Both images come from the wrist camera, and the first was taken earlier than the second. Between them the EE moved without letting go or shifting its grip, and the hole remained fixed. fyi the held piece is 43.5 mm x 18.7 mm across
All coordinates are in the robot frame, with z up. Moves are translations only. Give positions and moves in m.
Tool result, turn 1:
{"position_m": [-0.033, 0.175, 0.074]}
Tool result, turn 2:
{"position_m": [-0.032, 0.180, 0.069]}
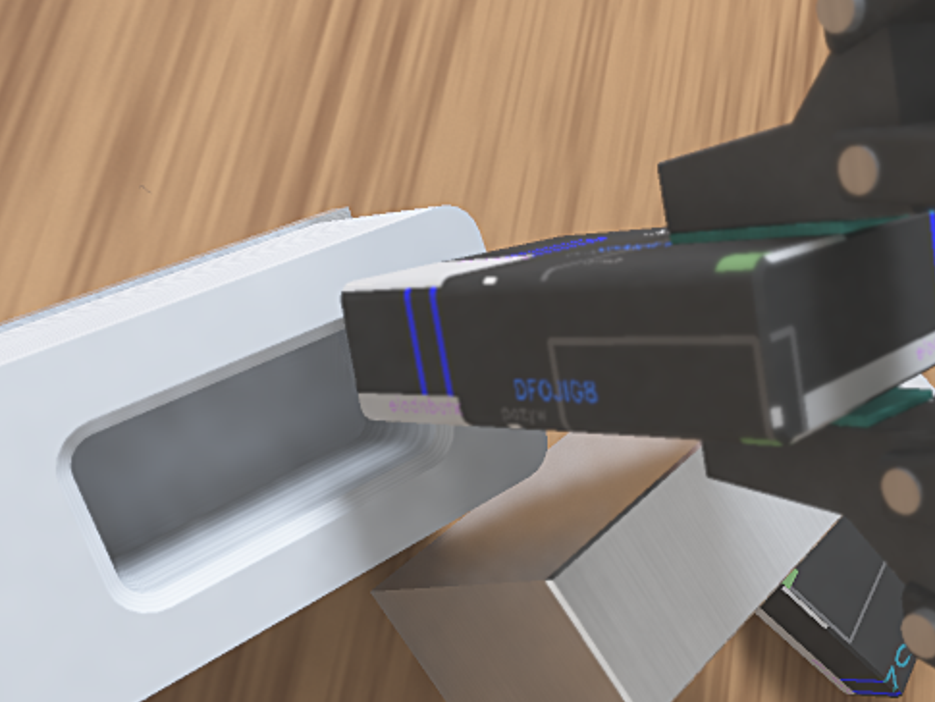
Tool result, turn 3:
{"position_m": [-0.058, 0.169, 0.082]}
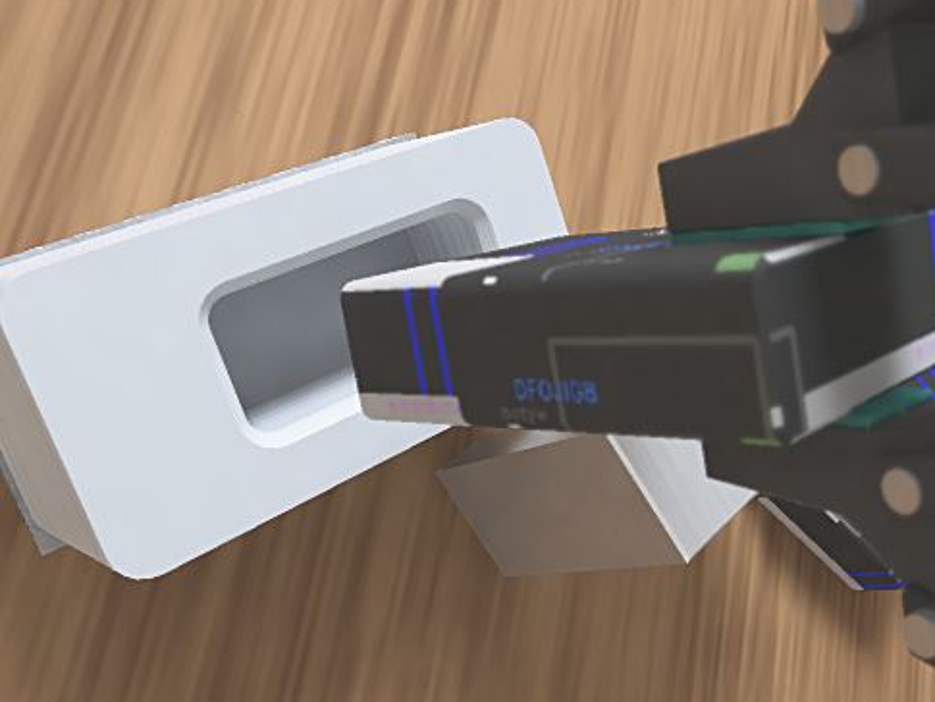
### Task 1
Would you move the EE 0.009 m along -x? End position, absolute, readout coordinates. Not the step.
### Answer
[-0.067, 0.169, 0.082]
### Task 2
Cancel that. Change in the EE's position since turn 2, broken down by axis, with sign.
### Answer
[-0.026, -0.011, 0.013]
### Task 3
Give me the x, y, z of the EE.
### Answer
[-0.058, 0.169, 0.082]
